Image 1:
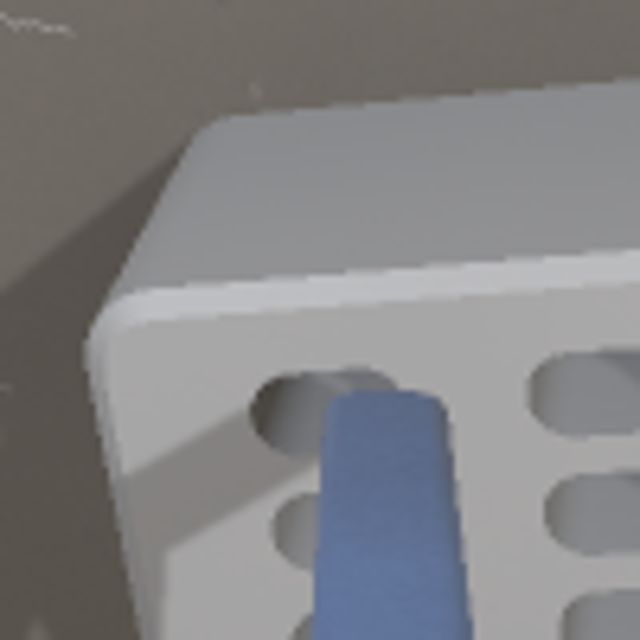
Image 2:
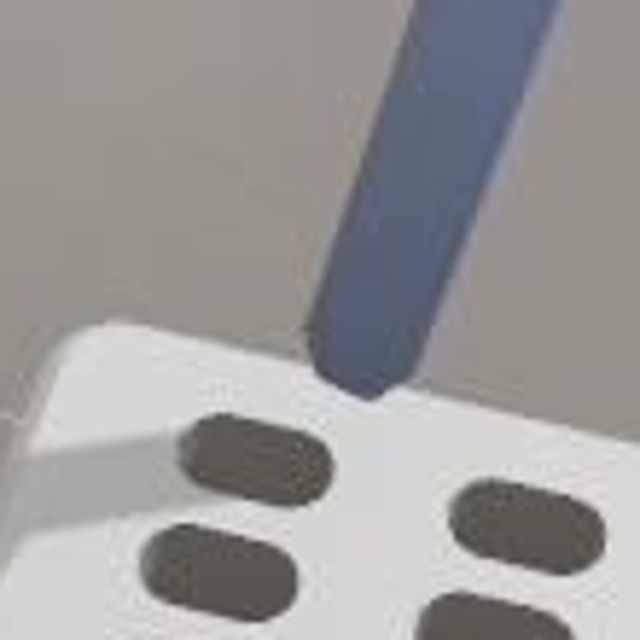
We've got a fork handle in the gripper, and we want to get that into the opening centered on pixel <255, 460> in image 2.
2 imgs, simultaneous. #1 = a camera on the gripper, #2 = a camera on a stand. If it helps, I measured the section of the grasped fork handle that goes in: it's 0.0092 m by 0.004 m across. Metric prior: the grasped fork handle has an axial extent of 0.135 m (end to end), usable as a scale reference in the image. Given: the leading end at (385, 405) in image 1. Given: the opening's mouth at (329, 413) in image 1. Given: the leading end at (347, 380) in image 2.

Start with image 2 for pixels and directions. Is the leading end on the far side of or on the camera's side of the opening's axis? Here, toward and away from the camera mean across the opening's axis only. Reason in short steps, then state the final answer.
Image 2: leading end at (347, 380), opening at (255, 460)
Image 1: leading end at (385, 405), opening at (329, 413)
Let g be the gap along the axis, d the offset away from image 2's camera, and s the offset to the right in image 2
s ≈ 6.8 mm
In image 2 it looks 6.2 mm out along the axis: 0.52 g + 0.85 d - 0.03 s = 6.2
In image 1 it looks -1.8 mm out along the axis: 0.48 g - 0.69 d - 0.54 s = -1.8
Solving: g = 7.8 mm, d = 2.7 mm
Answer: far side
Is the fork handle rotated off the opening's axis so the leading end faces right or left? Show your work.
Leading end at (347, 380)
30 mm back along its center line: (452, 97)
If it were straight, that would be at (362, 135)
The difference has a component of 89.3 px right
At about 14.79 px/mm, that's 89.3 / 14.79 = 6.0 mm
Its back end leans asin(6.0 / 30) = 12° that way, so its leading end points left
Answer: left
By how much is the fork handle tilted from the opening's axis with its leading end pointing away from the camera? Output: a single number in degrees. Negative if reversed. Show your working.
Leading end at (347, 380)
30 mm back along its center line: (452, 97)
If it were straight, that would be at (362, 135)
The difference has a component of 50.2 px away from the camera
At about 11.68 px/mm, that's 50.2 / 11.68 = 4.3 mm
Its back end leans asin(4.3 / 30) = 8° that way, so its leading end points towards the camera
Answer: -8
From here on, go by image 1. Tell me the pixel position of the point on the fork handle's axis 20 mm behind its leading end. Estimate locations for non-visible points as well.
(387, 486)
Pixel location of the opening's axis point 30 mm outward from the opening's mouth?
(263, 621)
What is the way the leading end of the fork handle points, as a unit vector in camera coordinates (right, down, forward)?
[-0.03, -0.14, 0.99]
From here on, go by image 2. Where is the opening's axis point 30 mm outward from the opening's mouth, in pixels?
(258, 233)
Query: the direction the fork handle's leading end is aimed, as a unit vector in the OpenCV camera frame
[-0.24, 0.62, 0.75]
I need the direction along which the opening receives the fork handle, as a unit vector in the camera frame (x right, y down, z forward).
[-0.03, 0.52, 0.86]
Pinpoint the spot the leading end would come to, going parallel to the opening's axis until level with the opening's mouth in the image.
(344, 434)
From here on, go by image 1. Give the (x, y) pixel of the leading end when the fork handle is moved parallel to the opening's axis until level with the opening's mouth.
(398, 358)
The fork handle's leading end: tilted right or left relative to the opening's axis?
left
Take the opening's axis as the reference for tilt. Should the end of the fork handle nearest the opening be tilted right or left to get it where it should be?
right
